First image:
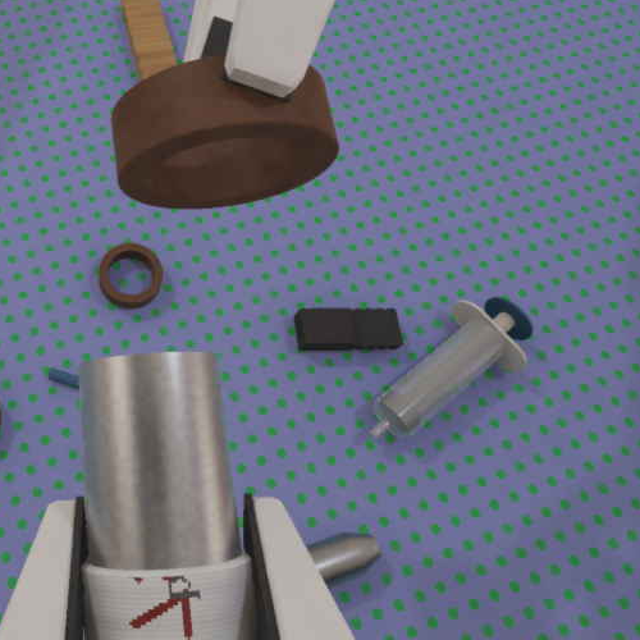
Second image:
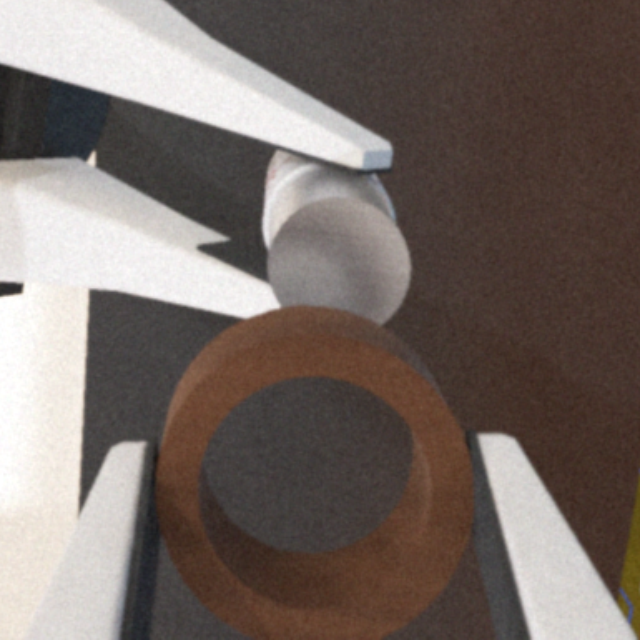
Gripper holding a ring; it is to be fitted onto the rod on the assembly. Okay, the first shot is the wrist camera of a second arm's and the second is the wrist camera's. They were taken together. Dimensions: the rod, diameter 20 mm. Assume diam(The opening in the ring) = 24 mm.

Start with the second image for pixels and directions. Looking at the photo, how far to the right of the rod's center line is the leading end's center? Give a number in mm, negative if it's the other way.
-6.9

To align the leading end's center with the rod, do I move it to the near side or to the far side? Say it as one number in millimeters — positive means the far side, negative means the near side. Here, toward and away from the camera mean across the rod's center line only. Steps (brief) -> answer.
The second image: leading end at x=307, y=448, rod at x=338, y=267
The first image: leading end at x=226, y=172, rod at x=147, y=361
Let g be the gap along the axis, d the offset away from the second image's camera, and s the offset to the right in the second image
s ≈ -6.9 mm
In the second image it looks 18.7 mm out along the axis: 0.27 g + 0.96 d + 0.09 s = 18.7
In the first image it looks 26.5 mm out along the axis: 1.0 g - 0.03 d - 0.09 s = 26.5
Solving: g = 26.3 mm, d = 12.7 mm
So: -12.7

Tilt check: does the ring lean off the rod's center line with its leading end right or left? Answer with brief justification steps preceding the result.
Leading end at x=307, y=448
10 mm back along its center line: x=313, y=490
If it were straight, that would be at x=310, y=492
The difference has a component of 3.9 px right
At about 9.68 px/mm, that's 3.9 / 9.68 = 0.4 mm
Its back end leans asin(0.4 / 10) = 2° that way, so its leading end points left
So: left

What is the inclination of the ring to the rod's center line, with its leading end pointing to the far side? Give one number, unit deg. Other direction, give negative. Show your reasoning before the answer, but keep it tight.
Leading end at x=307, y=448
10 mm back along its center line: x=313, y=490
If it were straight, that would be at x=310, y=492
The difference has a component of 1.6 px to the near side
At about 9.6 px/mm, that's 1.6 / 9.6 = 0.2 mm
Its back end leans asin(0.2 / 10) = 1° that way, so its leading end points to the far side
So: +1

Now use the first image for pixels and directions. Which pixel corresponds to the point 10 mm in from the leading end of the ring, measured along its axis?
x=216, y=112

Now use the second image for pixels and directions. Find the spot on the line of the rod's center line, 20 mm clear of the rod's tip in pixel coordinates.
x=348, y=312

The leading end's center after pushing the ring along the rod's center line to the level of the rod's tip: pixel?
x=302, y=362

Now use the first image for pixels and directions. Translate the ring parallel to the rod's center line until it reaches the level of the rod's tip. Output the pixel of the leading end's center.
x=250, y=351

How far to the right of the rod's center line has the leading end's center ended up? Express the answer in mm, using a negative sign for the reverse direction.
+14.3
